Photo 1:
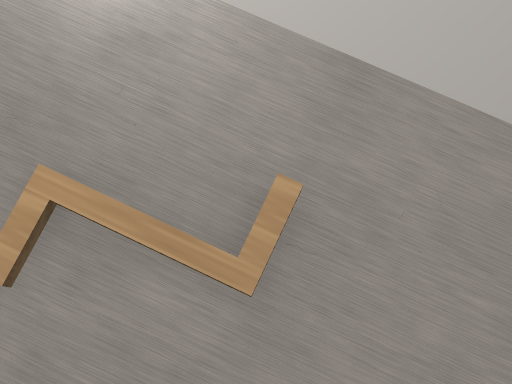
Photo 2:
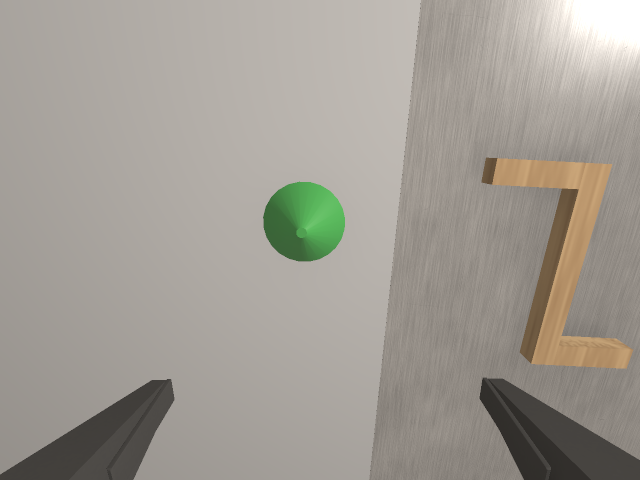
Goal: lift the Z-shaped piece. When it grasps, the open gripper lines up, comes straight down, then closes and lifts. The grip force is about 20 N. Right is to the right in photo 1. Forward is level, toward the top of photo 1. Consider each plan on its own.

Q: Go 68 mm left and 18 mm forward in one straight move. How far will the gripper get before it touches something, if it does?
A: All the way

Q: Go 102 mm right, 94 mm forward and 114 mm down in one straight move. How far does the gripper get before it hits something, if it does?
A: About 154 mm

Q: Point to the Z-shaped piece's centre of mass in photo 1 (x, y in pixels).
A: (144, 230)

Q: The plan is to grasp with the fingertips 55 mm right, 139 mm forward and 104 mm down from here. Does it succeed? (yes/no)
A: yes

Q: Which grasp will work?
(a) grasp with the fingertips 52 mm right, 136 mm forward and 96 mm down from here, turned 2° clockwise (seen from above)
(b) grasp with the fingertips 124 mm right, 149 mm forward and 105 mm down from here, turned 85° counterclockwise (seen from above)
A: (b)

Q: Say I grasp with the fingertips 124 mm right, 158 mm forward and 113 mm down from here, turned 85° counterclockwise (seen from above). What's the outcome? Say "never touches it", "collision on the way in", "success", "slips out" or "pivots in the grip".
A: collision on the way in

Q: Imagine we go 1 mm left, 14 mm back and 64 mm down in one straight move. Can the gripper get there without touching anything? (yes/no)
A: yes

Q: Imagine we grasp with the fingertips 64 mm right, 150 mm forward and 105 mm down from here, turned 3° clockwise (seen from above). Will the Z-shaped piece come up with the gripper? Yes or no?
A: Yes

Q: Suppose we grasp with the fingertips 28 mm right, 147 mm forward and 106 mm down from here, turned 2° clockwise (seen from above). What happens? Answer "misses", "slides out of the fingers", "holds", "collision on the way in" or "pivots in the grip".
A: holds
